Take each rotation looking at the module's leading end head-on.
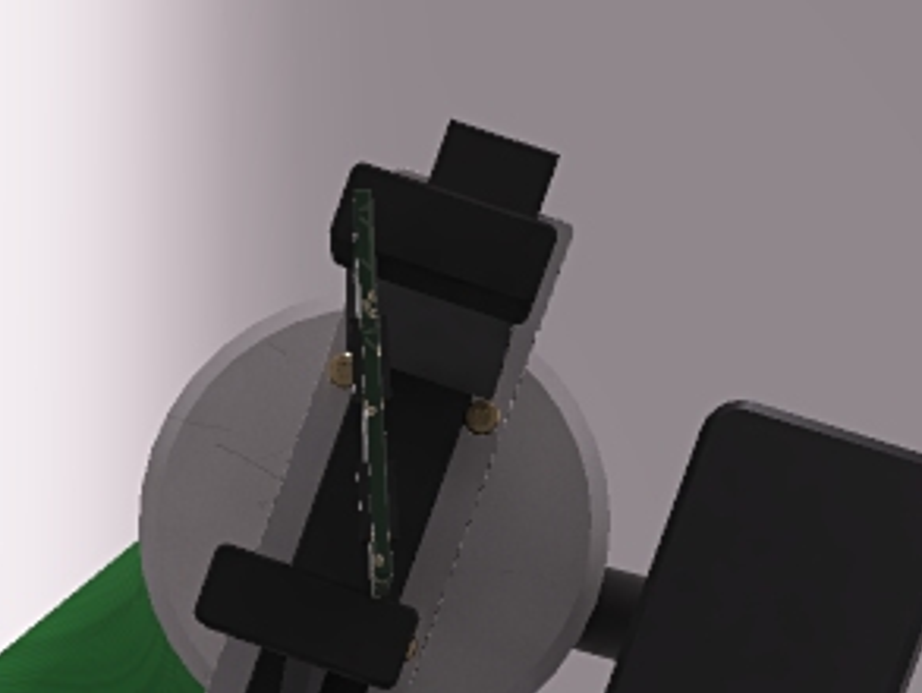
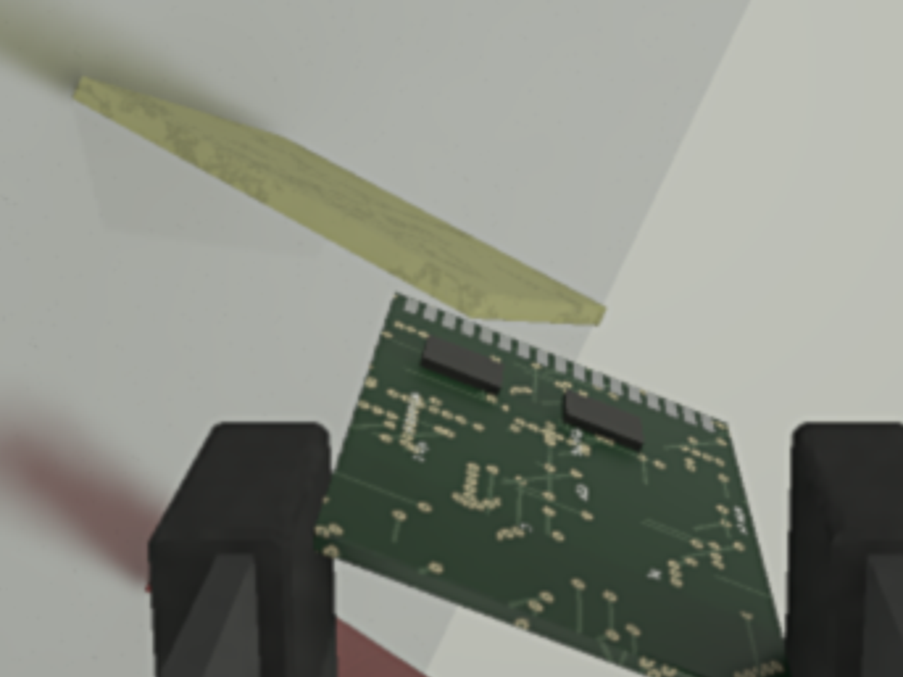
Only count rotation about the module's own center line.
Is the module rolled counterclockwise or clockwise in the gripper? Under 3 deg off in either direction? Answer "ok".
counterclockwise
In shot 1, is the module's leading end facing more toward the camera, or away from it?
toward
